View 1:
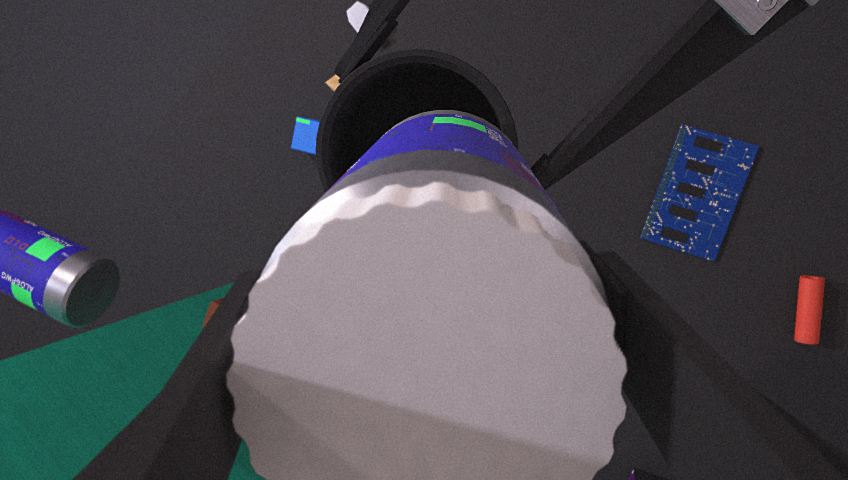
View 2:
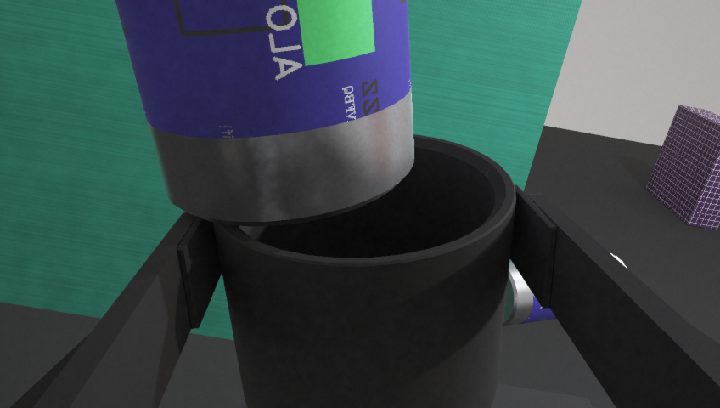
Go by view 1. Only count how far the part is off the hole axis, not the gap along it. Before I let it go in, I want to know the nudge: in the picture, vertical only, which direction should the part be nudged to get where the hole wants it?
Up

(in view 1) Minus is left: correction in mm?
-9.3 mm

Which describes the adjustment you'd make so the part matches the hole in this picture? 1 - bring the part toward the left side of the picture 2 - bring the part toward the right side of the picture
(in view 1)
1

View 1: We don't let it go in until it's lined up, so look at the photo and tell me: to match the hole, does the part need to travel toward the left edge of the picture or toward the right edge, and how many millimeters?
Toward the left edge, 9.3 mm

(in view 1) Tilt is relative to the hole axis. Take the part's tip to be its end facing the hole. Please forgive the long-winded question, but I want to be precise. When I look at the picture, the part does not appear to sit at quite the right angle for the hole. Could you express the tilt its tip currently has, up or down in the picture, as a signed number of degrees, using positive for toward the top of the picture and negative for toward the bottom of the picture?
+3°

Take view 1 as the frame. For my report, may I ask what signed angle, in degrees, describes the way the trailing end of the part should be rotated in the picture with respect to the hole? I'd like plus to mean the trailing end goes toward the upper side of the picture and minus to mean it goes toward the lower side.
+3°

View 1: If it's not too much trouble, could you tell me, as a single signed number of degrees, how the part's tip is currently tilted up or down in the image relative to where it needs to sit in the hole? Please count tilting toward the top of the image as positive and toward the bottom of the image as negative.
+3°
